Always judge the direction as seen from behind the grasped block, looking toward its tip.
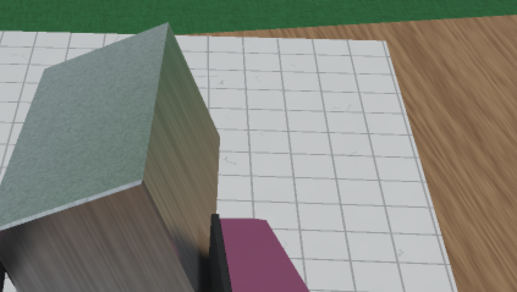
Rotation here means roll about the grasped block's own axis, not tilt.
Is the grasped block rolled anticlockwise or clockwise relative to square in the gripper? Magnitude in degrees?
24.6° anticlockwise

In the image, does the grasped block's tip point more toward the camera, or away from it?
away
